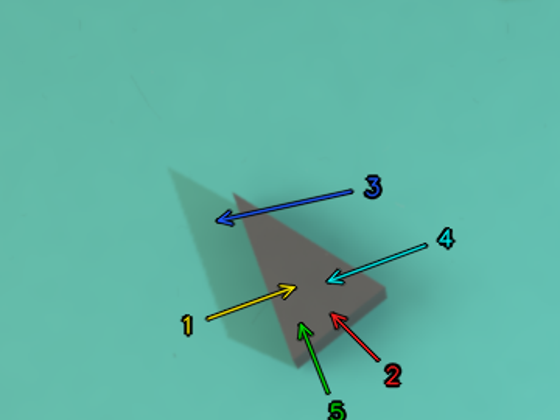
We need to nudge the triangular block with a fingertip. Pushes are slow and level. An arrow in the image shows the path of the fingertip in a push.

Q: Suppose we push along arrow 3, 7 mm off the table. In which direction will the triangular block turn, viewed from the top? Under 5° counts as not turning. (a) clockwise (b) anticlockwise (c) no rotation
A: b

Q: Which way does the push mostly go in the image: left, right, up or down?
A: left
